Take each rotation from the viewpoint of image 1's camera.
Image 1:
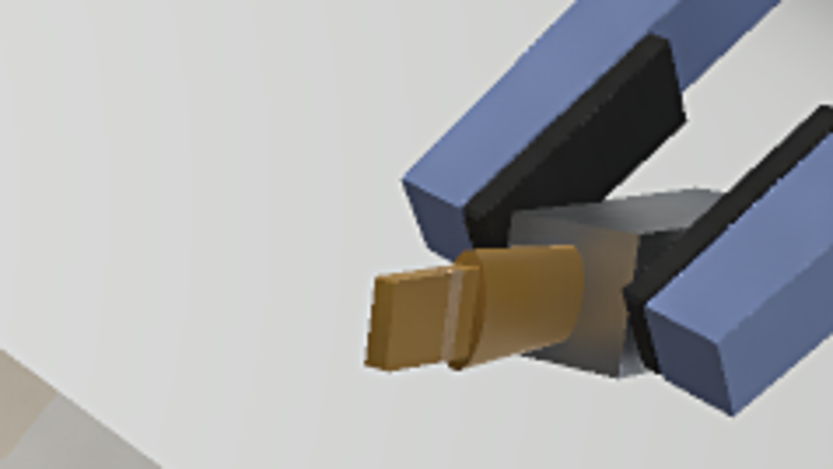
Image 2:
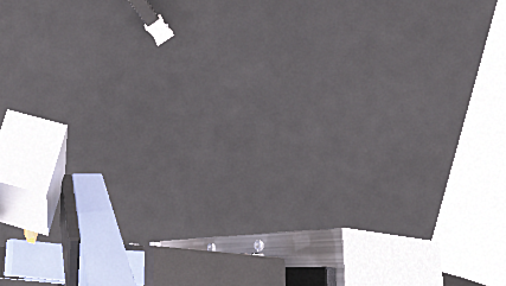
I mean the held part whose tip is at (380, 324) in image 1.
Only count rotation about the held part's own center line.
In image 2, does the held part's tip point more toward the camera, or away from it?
away
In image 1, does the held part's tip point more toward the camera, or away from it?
toward
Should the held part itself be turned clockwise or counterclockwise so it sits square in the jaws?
clockwise
